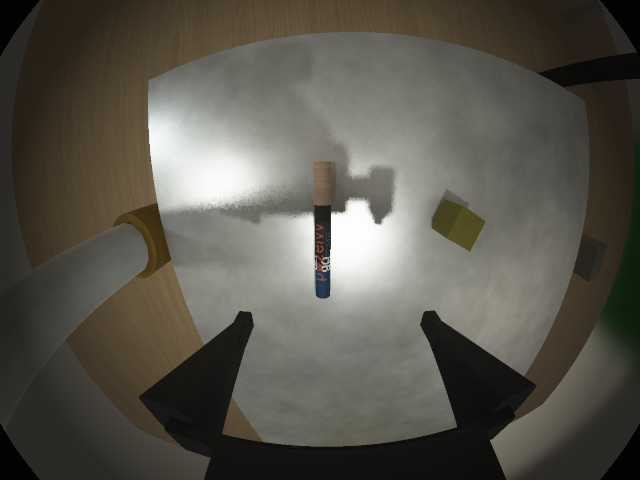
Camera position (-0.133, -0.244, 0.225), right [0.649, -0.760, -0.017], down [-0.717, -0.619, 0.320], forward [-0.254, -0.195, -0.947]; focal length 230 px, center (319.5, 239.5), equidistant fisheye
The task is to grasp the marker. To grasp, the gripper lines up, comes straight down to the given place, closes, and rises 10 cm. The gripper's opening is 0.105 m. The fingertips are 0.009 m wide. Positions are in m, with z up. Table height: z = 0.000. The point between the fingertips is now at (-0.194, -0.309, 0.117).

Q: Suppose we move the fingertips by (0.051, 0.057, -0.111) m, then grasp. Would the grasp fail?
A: No.

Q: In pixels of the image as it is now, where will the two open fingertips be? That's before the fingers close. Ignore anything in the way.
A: (268, 178) and (378, 179)
